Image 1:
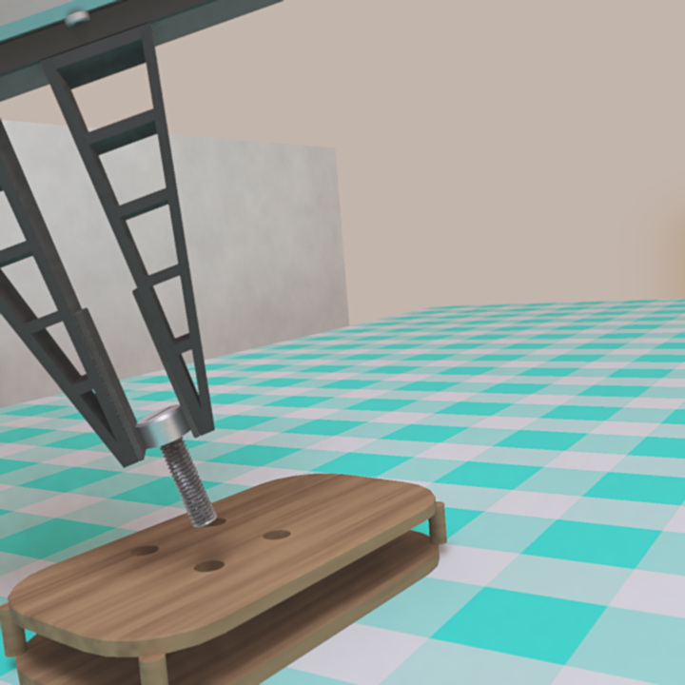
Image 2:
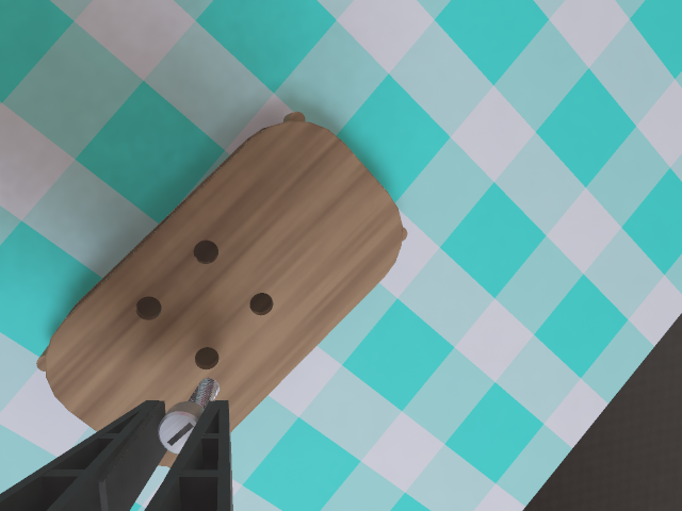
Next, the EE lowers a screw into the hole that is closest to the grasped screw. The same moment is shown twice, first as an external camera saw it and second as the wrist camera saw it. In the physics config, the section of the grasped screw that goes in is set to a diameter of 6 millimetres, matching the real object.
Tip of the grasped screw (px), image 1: [205, 521]
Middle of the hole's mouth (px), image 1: [209, 566]
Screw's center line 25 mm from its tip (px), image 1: [162, 422]
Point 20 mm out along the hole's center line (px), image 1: [200, 483]
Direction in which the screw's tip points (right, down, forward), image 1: [0.36, 0.92, 0.16]
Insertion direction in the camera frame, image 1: [0.08, 0.99, 0.12]
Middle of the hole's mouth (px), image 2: [206, 358]
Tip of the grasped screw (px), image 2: [209, 386]
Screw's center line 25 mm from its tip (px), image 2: [183, 429]
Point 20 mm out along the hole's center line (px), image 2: [209, 384]
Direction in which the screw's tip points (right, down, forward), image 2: [0.03, -0.18, 0.98]
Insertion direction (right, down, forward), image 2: [-0.26, -0.17, 0.95]
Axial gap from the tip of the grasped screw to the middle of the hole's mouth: 12.1 mm
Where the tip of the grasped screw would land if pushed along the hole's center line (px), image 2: [208, 371]
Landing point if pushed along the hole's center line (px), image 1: [210, 572]

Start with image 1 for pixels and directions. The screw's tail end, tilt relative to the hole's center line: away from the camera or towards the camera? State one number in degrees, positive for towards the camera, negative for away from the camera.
0

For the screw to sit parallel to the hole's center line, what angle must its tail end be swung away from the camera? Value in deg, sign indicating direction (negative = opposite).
0

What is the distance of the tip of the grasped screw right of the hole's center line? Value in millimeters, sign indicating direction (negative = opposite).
0.1

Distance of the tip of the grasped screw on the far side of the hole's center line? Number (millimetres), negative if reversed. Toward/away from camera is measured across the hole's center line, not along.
-4.1
